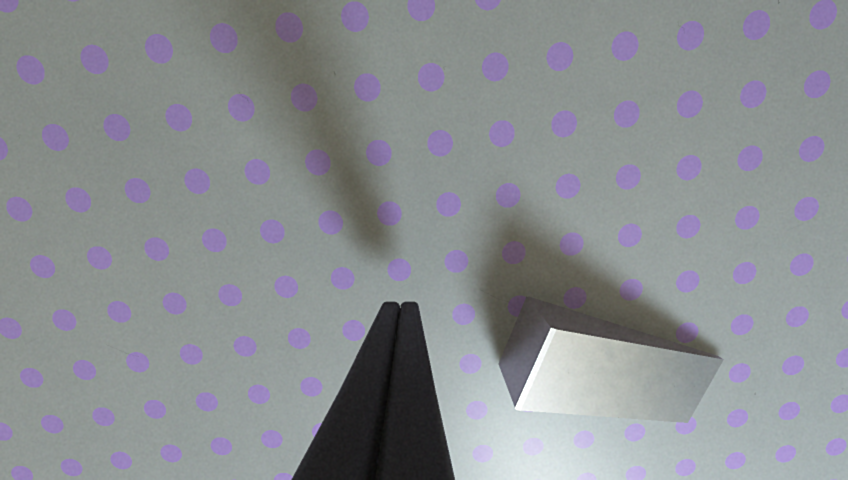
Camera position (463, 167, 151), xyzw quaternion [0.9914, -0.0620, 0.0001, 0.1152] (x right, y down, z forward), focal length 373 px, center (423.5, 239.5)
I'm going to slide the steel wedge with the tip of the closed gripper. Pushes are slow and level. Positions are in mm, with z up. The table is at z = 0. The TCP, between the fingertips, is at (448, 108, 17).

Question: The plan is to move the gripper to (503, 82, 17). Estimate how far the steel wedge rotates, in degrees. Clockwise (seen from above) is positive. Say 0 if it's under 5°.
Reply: 0

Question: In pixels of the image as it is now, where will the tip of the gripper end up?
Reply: (544, 357)

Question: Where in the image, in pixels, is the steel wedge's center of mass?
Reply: (593, 364)
